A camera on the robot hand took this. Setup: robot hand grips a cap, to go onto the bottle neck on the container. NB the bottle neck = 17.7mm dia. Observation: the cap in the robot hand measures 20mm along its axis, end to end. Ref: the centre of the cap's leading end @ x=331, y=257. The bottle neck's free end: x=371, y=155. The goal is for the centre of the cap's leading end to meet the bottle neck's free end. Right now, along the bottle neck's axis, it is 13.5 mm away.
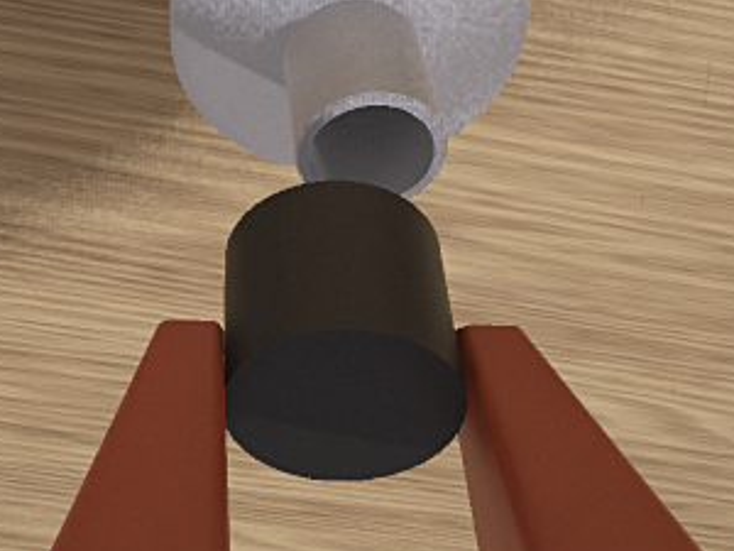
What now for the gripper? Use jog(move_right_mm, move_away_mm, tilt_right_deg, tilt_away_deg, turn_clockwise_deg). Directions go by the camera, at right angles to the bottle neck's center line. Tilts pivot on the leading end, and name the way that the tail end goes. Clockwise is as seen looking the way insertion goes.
jog(6.2, -1.9, 3, -1, 0)

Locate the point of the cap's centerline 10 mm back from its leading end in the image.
x=337, y=329

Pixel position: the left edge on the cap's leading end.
x=227, y=268

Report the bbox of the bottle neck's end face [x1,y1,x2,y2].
[295, 93, 447, 211]

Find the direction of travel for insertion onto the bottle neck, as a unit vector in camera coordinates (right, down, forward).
[0.01, -0.57, 0.82]

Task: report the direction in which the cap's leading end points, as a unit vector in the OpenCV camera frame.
[0.05, -0.60, 0.80]

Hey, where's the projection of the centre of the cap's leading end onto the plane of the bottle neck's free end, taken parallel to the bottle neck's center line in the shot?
x=320, y=175

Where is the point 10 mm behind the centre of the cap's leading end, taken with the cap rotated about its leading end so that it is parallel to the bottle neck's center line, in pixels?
x=341, y=327
